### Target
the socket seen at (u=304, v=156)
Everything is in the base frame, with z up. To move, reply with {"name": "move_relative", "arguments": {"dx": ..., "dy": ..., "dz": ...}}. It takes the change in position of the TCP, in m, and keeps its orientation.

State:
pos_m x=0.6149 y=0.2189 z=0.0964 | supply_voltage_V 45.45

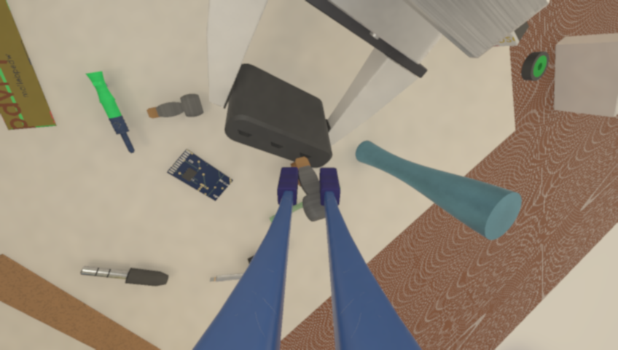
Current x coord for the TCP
0.6149 m
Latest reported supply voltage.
45.45 V
